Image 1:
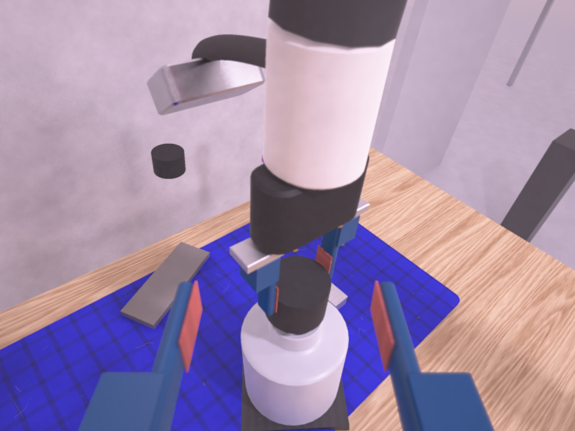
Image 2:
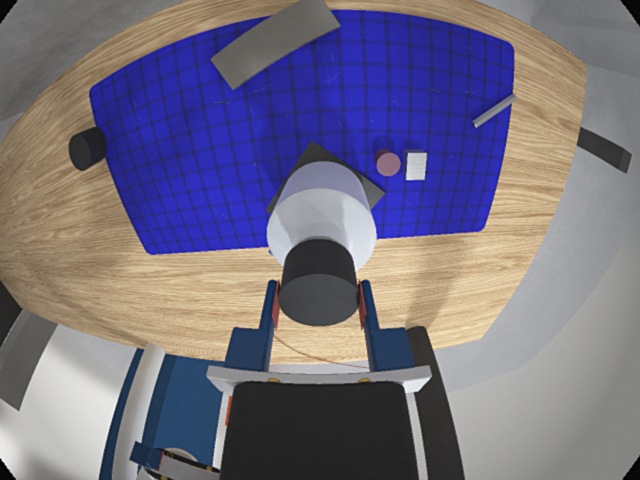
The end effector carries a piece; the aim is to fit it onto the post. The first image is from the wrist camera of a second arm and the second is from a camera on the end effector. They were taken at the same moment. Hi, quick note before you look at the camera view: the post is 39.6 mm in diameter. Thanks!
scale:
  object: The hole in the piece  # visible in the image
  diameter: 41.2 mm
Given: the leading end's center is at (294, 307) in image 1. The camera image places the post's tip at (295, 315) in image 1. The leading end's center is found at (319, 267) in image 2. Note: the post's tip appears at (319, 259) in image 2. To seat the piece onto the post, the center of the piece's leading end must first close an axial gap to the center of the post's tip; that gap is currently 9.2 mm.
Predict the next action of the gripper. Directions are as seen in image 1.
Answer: Swing the piece's rear end 3° left, pivoting on its leading end. Shift the piece 1 mm right and 1 mm toward the camera. Then guide it straight on.
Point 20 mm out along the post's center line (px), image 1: (296, 299)
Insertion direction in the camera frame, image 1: [-0.02, 0.74, 0.67]
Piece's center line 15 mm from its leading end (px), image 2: (319, 284)
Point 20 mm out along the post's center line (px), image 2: (318, 280)
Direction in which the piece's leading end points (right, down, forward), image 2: [0.00, -0.58, 0.82]
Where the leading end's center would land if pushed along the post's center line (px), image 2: (319, 258)
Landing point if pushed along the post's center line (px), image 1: (294, 314)
